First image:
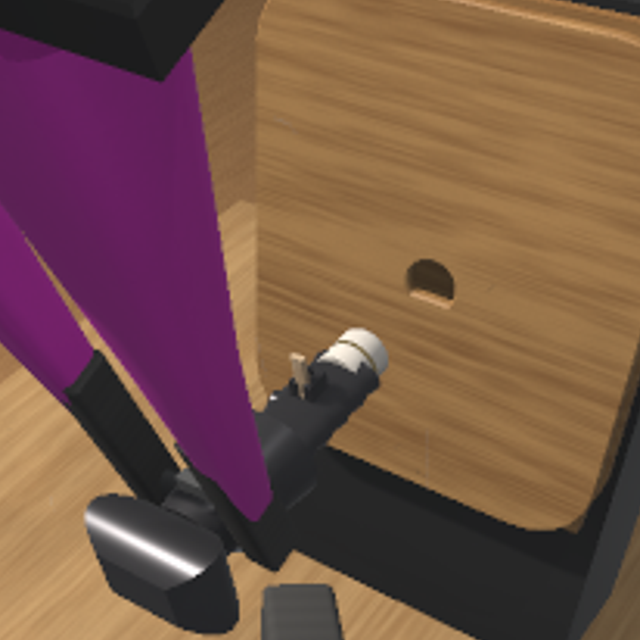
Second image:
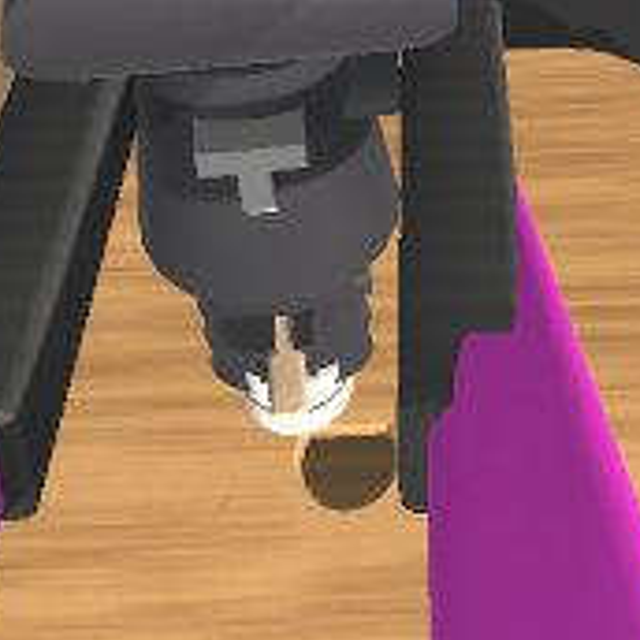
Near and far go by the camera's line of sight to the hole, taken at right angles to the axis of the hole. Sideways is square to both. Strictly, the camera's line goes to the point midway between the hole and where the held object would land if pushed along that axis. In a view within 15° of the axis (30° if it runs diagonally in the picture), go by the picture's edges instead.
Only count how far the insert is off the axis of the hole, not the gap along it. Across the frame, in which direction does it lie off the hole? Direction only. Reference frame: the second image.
left
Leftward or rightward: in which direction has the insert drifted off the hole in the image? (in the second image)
Leftward
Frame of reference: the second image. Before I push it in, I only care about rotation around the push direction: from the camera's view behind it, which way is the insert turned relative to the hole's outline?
Counterclockwise
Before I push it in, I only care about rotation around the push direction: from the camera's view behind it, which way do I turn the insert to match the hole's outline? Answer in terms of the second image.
Clockwise
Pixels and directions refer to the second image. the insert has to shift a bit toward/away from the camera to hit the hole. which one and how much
away, 0.9 mm
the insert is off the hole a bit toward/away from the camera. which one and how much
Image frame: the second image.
toward, 0.9 mm
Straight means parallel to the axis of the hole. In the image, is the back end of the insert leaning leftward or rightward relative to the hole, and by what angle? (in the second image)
Rightward, 5°
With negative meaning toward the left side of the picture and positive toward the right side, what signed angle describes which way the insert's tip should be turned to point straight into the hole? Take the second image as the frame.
+5°
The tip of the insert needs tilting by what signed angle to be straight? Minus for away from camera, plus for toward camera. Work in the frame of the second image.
-7°
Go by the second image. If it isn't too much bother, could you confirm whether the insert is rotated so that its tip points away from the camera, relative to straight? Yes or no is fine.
No
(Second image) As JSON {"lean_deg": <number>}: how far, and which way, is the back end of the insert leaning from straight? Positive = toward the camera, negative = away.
{"lean_deg": -7}
